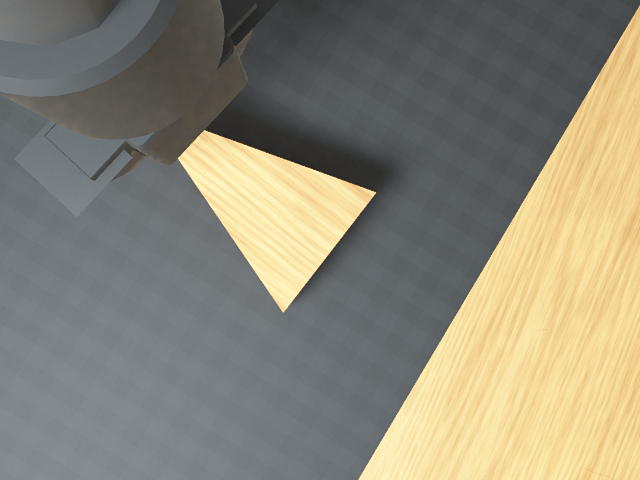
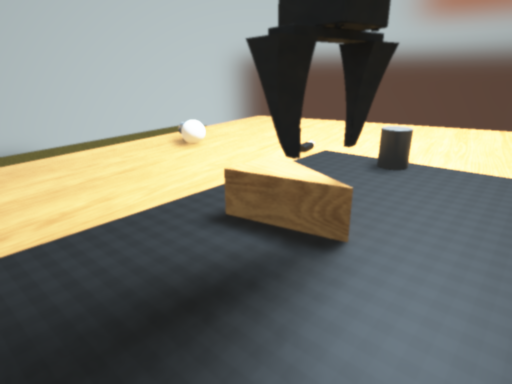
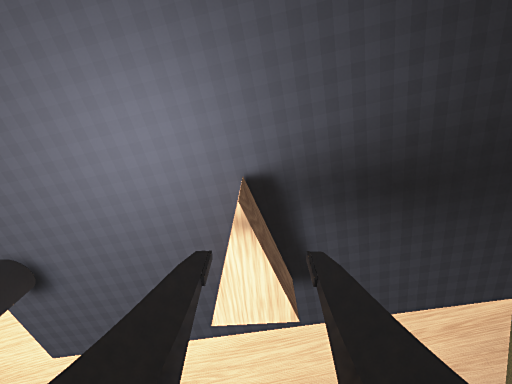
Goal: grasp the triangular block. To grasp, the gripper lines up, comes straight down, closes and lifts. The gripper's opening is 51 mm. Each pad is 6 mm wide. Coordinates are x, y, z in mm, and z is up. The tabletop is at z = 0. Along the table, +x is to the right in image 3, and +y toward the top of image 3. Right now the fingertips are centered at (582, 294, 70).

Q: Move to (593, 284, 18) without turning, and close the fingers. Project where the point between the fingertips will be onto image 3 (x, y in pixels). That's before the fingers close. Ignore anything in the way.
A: (273, 221)

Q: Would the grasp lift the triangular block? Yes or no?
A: No

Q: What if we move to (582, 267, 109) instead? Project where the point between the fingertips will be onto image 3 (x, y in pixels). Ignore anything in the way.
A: (258, 362)

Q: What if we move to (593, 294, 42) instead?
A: (275, 226)

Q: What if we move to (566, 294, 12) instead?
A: (237, 204)

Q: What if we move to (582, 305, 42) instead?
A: (258, 212)

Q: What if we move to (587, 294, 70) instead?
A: (268, 255)

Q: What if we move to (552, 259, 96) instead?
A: (198, 343)

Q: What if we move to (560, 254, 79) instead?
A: (219, 319)

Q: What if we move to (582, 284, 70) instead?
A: (259, 268)
